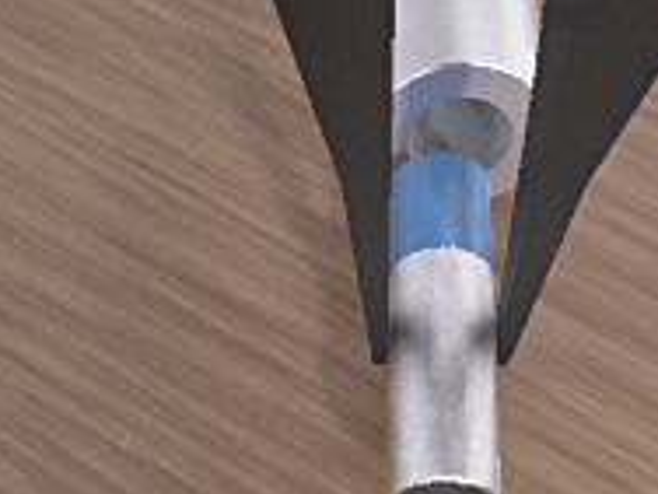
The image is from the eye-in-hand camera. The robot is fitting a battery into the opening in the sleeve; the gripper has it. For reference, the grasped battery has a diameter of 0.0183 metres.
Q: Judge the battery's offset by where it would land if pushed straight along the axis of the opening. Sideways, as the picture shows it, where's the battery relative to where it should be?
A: Too far left

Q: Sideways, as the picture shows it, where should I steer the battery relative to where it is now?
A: Further right

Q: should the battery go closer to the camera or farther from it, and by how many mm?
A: closer to the camera, 5.7 mm

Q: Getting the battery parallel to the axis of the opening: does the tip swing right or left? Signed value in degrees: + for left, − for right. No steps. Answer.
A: 2.4

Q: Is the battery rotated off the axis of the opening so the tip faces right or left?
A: right
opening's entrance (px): [459, 140]
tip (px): [439, 188]
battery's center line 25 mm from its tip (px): [440, 300]
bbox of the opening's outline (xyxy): [406, 97, 513, 179]
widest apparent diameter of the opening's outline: 107 px
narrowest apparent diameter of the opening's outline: 81 px
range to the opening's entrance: 19.7 cm
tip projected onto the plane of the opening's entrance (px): [437, 166]
